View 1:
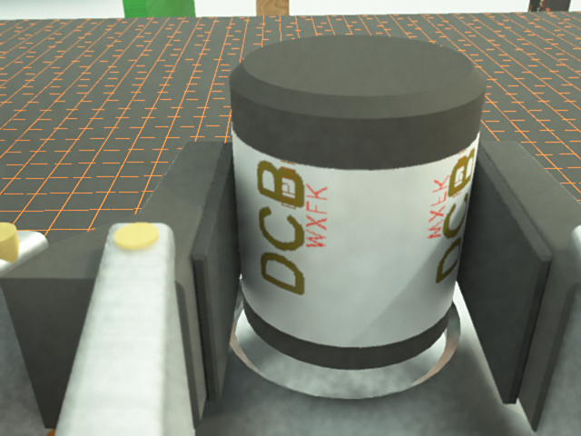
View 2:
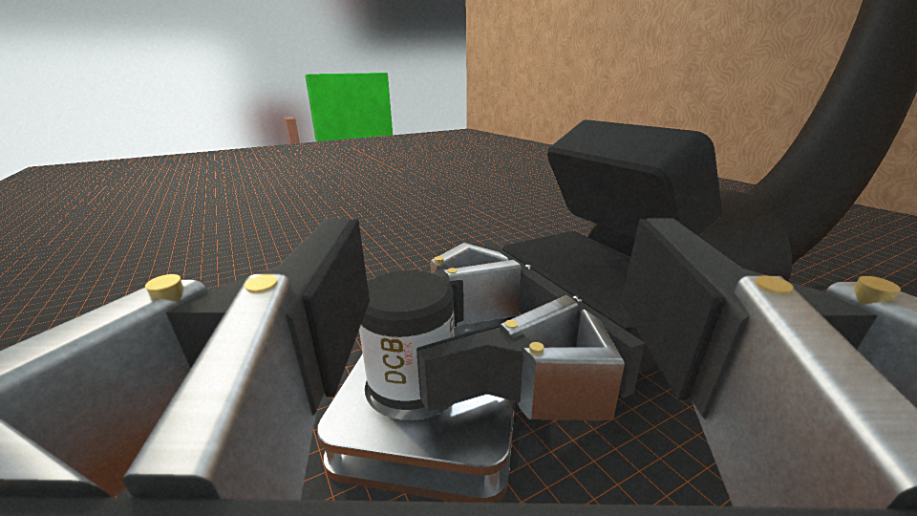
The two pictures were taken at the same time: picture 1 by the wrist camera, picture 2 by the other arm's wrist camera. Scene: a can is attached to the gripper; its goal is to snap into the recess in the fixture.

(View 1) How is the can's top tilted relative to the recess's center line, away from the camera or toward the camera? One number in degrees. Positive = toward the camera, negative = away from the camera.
0.0
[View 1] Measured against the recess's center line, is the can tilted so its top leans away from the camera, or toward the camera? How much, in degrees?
0.0 deg
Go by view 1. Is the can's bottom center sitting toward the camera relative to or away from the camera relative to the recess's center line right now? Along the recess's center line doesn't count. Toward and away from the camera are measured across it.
away
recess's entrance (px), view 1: [340, 309]
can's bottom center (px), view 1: [344, 305]
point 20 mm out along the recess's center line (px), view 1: [344, 208]
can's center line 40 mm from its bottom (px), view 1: [355, 79]
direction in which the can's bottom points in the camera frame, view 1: [0.01, 0.87, 0.49]
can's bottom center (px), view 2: [412, 381]
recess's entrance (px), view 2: [415, 382]
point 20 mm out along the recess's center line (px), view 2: [411, 341]
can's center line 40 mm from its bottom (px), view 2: [404, 295]
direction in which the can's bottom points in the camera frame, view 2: [0.02, 0.90, 0.44]
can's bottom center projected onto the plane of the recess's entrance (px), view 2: [412, 381]
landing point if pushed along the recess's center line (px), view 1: [344, 306]
